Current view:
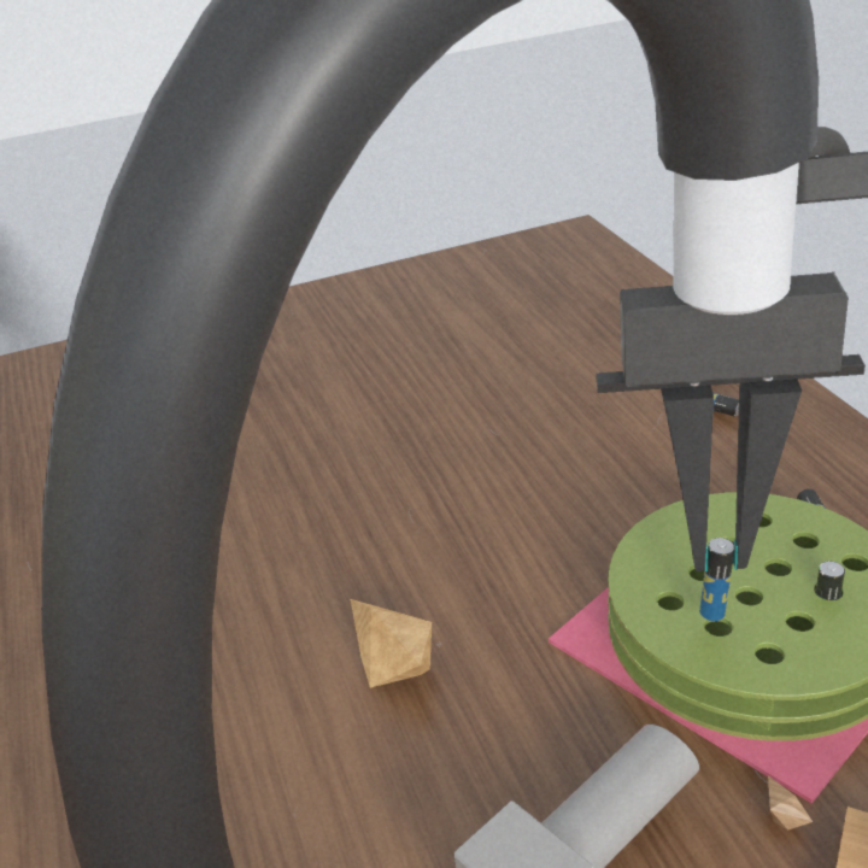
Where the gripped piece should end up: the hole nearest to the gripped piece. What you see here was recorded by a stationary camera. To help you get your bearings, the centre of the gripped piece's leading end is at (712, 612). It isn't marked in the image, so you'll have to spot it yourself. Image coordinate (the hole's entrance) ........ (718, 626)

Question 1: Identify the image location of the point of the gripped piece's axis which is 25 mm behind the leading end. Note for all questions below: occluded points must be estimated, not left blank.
(716, 580)
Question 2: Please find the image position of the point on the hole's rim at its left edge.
(704, 624)
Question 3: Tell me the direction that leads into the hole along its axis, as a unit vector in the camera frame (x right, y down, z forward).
[0.09, 0.82, 0.56]
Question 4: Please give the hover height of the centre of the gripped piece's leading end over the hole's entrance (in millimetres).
10.7
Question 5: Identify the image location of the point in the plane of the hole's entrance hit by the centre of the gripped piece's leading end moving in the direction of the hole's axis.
(711, 626)
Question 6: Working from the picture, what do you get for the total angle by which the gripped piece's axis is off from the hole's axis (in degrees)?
3
